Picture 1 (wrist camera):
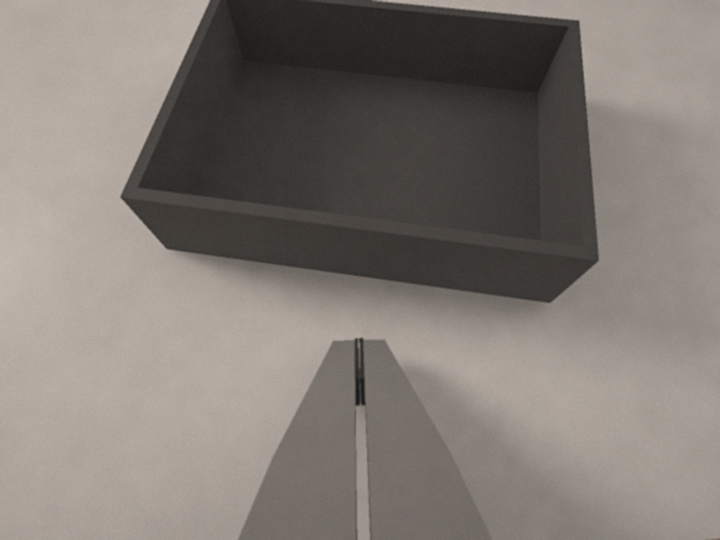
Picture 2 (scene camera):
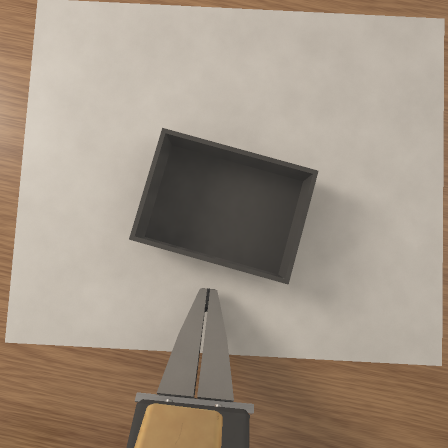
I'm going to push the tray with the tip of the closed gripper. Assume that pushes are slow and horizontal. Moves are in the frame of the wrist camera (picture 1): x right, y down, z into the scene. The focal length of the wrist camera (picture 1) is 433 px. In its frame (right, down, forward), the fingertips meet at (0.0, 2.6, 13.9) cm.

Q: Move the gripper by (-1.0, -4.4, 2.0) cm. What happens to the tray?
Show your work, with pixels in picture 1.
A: The push goes from (359, 350) to (331, 221).
In picture 1, it goes mostly up.
The center of mass is at (373, 145). Projected to the push's height, it's at (372, 155).
The push's line passes left of the center of mass.
Pushing up, left of the center of mass, turns it clockwise.
Answer: It slides, and turns clockwise by about 5° (seen from above).
